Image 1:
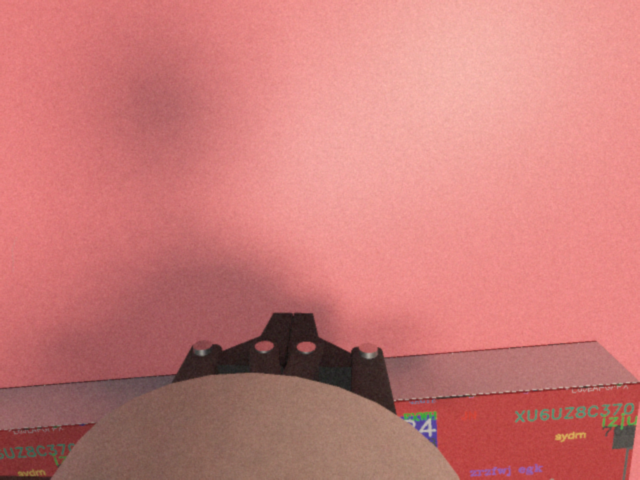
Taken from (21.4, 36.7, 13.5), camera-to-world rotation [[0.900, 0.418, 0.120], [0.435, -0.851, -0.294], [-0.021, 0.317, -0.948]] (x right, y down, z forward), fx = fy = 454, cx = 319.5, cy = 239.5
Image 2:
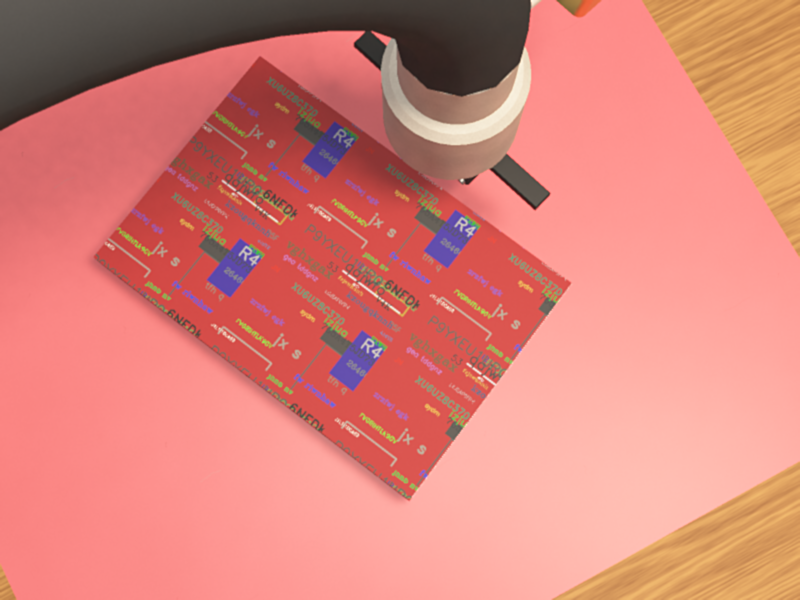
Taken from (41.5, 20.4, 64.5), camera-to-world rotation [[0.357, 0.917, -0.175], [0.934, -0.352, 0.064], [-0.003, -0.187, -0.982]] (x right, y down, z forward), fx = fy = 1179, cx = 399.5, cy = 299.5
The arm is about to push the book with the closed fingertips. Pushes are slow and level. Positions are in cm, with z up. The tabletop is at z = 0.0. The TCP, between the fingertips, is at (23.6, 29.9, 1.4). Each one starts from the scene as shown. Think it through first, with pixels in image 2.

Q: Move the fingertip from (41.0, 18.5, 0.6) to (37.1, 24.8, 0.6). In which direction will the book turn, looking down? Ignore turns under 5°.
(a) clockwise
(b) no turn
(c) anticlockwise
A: Center of mass: (333, 274)
Path: (366, 527) to (449, 416)
Looking along the push, its line passes 9.7 cm right of the center of mass.
Pushing on the right turns it counterclockwise.
Answer: c

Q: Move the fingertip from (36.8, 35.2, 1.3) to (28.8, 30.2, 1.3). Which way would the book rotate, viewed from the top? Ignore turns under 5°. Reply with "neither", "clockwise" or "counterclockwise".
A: Center of mass: (333, 274)
Path: (628, 341) to (486, 238)
Looking along the push, its line passes 6.7 cm right of the center of mass.
Pushing on the right turns it counterclockwise.
Answer: counterclockwise

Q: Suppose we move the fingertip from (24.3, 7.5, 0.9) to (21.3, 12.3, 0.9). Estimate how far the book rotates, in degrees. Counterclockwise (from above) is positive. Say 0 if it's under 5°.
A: Center of mass: (333, 274)
Path: (71, 309) to (137, 229)
Looking along the push, its line passes 10.3 cm left of the center of mass.
Pushing on the left turns it clockwise.
Answer: -12
